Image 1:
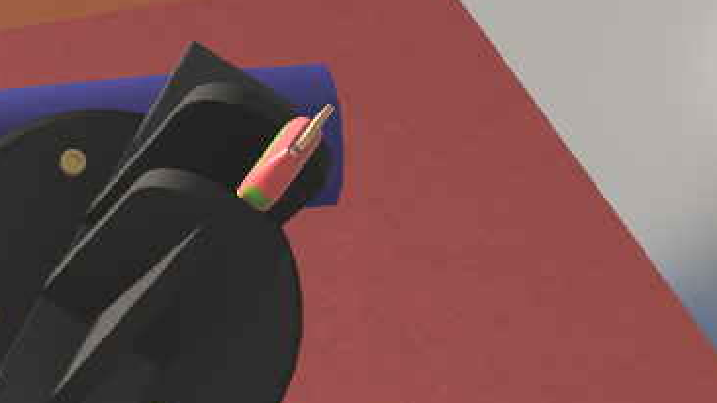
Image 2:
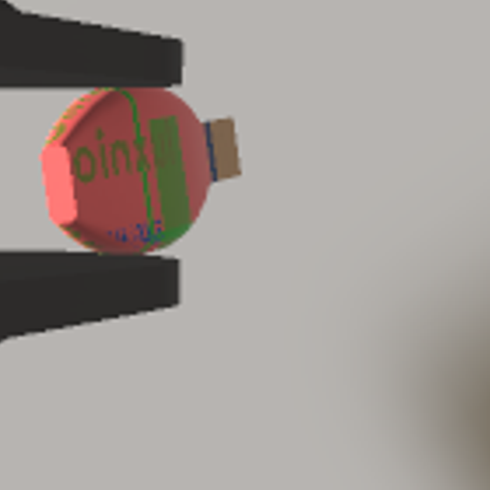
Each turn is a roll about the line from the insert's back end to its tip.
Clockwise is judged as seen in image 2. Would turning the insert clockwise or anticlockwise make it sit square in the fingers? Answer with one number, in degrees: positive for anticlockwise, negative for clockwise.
-7
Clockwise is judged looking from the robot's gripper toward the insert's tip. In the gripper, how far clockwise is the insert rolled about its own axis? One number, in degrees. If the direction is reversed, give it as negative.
-7
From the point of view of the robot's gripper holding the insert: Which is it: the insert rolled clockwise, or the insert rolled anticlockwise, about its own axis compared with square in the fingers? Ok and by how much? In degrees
7° anticlockwise
